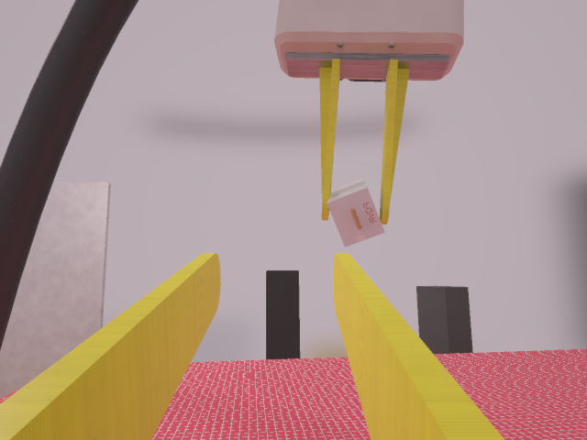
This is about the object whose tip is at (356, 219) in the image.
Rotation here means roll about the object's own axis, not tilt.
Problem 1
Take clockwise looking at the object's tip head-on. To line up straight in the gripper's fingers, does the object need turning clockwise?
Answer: yes
